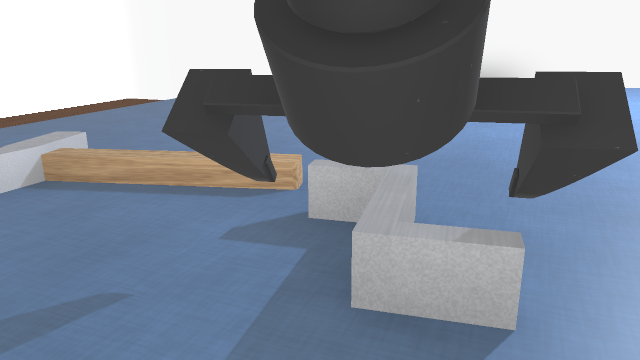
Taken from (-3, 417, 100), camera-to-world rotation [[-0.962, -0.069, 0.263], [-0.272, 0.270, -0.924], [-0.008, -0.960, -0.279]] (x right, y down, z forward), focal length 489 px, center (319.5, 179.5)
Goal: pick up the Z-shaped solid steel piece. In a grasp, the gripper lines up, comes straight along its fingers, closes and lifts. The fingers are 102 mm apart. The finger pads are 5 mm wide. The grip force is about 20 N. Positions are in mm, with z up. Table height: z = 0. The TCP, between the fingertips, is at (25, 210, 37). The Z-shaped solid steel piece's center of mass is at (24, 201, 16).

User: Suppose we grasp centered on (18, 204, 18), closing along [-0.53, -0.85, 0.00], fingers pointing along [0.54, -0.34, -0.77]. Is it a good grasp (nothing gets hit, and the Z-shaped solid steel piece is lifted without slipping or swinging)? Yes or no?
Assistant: No
